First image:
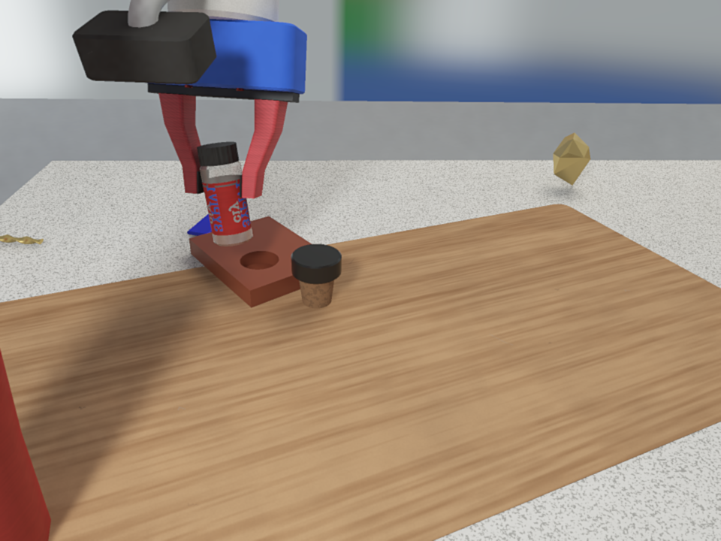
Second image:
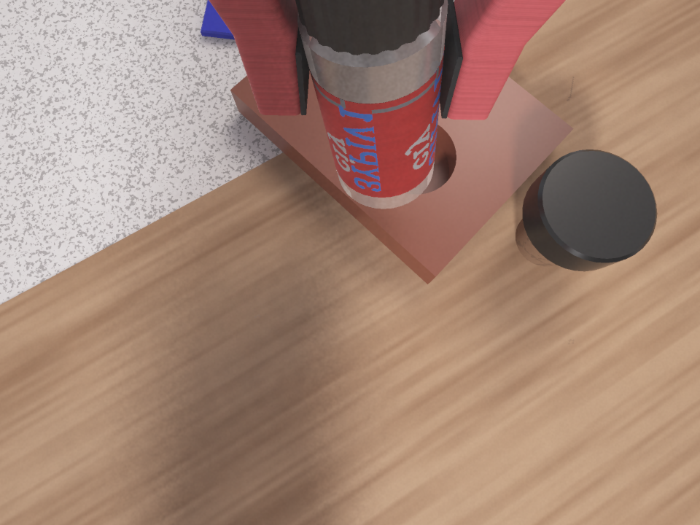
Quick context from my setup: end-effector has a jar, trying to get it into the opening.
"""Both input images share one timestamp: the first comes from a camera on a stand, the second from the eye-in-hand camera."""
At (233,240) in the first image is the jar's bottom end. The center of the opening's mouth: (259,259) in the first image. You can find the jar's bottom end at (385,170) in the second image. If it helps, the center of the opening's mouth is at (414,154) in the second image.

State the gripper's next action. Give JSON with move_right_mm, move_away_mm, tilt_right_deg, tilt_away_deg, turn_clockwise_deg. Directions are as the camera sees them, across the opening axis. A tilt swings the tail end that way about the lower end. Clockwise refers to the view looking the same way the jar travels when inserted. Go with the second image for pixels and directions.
{"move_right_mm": 7.6, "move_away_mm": 19.2, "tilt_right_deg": 10, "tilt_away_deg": -6, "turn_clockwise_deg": 0}
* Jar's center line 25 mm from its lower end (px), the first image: (227,207)
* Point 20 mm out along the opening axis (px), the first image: (257,236)
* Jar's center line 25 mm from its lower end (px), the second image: (380,113)
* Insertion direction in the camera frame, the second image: [-0.02, 0.22, 0.97]
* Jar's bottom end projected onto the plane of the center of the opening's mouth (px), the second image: (379,198)
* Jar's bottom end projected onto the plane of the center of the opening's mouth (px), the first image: (236,269)
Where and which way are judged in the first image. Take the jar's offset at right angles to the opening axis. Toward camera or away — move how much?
11 mm away from the camera.
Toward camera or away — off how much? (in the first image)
11 mm toward the camera.
